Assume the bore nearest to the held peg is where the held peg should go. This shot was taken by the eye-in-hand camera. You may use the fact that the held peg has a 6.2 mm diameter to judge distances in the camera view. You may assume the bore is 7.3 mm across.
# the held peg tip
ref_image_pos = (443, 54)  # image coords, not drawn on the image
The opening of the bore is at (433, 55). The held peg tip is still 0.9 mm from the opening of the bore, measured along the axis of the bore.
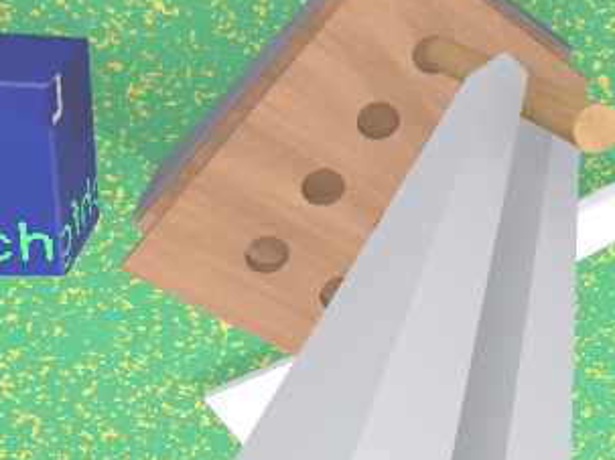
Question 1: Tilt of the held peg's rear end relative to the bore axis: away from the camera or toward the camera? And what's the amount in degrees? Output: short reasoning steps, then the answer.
Tip at (443, 54)
50 mm back along its center line: (537, 100)
If it were straight, that would be at (485, 147)
The difference has a component of 21.3 px toward the camera
At about 6.67 px/mm, that's 21.3 / 6.67 = 3.2 mm
Its rear end leans asin(3.2 / 50) = 4° that way, so its tip points away from the camera
=> 4° toward
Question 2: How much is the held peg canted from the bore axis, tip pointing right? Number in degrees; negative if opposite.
-10
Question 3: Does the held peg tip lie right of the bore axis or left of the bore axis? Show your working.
Tip at (443, 54), bore at (433, 55)
Gap along the axis ≈ 0.9 mm
Pushed straight in, it lands at (443, 52)
Its miss has a component of 10.0 px right
Scale that way ≈ 5.68 px/mm
Offset = 10.0 / 5.68 = 1.8 mm
=> Right
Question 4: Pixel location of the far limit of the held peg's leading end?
(450, 69)
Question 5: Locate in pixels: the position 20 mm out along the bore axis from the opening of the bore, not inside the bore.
(446, 86)
